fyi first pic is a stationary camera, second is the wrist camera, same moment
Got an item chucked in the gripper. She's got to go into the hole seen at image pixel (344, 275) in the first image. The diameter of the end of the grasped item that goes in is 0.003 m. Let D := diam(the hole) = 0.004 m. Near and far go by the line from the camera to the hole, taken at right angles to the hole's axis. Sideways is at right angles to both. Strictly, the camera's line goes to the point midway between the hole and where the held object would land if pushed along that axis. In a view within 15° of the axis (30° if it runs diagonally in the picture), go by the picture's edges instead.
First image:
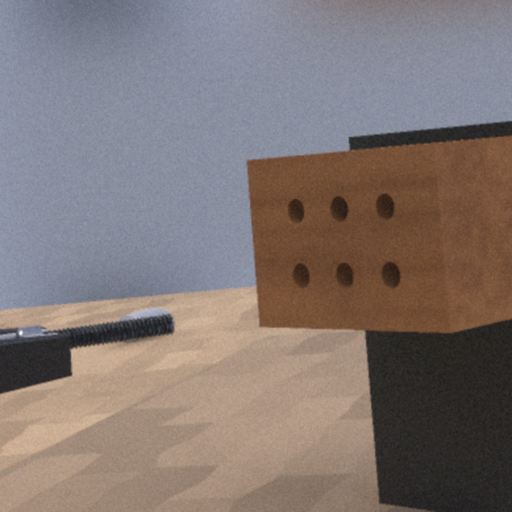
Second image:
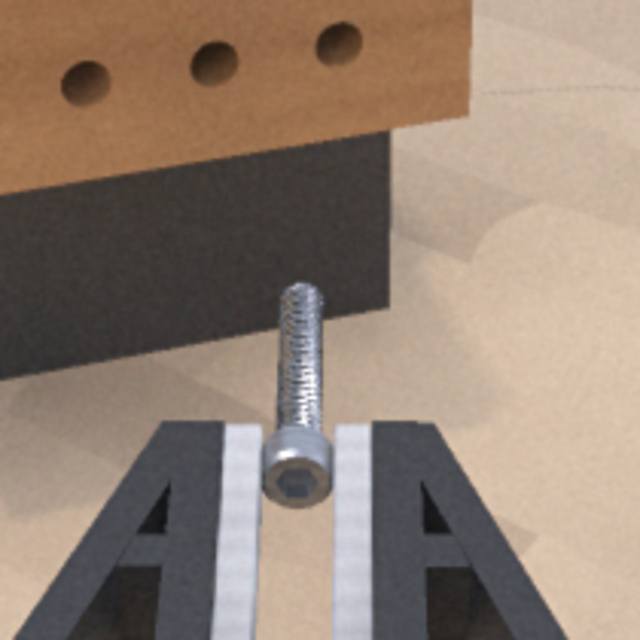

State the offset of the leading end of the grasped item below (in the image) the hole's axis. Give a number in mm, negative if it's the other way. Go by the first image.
2
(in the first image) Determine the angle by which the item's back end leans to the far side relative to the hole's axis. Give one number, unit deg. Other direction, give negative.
19
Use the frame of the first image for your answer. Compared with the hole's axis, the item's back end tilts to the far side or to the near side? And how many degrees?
Far side, 19°
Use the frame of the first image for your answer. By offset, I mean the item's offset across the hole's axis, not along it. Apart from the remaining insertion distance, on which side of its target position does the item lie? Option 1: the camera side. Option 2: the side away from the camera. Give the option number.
2
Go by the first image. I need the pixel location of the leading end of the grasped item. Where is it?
(171, 323)
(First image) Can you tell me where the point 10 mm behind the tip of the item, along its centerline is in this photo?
(100, 334)
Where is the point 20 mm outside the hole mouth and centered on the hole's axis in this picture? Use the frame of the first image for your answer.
(241, 293)
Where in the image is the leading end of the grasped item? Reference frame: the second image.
(302, 301)
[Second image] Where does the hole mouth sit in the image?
(214, 64)
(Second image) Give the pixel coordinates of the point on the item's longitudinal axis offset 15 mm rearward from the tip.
(298, 428)
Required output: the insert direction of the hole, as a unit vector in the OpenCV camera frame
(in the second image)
[-0.34, -0.57, 0.75]
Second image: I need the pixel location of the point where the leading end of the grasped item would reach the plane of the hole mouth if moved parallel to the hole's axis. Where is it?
(180, 101)
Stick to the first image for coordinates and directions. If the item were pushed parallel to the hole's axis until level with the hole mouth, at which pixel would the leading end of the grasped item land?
(333, 293)
